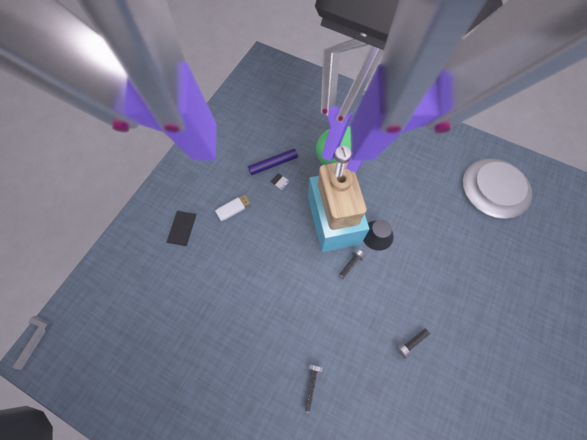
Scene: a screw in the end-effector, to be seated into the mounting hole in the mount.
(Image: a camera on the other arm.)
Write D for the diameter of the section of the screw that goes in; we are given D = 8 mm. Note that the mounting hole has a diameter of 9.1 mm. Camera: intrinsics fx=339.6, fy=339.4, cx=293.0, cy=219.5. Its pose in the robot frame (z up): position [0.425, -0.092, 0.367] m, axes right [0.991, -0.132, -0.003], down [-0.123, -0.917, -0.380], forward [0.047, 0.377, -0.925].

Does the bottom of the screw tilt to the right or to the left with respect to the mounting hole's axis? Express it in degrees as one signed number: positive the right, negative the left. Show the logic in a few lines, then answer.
Bottom at [338, 173]
30 mm back along its center line: [342, 157]
If it were straight, that would be at [342, 157]
The difference has a component of 0.1 px to the left
At about 1.11 px/mm, that's 0.1 / 1.11 = 0.1 mm
Its tail end leans asin(0.1 / 30) = 0° that way
So: 0
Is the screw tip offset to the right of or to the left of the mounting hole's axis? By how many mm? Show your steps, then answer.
Bottom at [338, 173], mounting hole at [341, 178]
Gap along the axis ≈ 3.4 mm
Pushed straight in, it lands at [338, 175]
Its miss has a component of 4.1 px to the left
Scale that way ≈ 1.01 px/mm
Offset = 4.1 / 1.01 = 4.1 mm
So: Left, 4.1 mm
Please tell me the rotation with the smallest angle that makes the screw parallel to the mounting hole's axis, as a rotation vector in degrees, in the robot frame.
[0, 0, 0]
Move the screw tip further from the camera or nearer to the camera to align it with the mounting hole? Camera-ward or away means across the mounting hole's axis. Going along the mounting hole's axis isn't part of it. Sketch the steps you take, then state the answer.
Bottom at [338, 173], mounting hole at [341, 178]
Gap along the axis ≈ 3.4 mm
Pushed straight in, it lands at [338, 175]
Its miss has a component of 1.6 px further from the camera
Scale that way ≈ 0.88 px/mm
Offset = 1.6 / 0.88 = 1.8 mm
So: Nearer
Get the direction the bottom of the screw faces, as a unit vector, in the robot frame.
[0.00, 0.01, -1.00]
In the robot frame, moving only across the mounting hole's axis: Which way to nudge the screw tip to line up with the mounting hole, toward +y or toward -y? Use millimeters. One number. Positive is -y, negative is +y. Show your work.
Move to the right ≈ 4.0 mm, along [0.92, -0.38, 0.00]
Move further from the camera ≈ -1.9 mm, along [0.38, 0.92, 0.00]
y: 4.0 × -0.38 + -1.9 × 0.92 = -3.3 mm
So: 3.3
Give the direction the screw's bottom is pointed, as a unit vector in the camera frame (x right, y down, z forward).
[0.01, 0.37, 0.93]
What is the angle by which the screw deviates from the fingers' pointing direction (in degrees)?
37°
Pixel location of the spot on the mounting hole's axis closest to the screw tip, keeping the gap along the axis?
[342, 176]
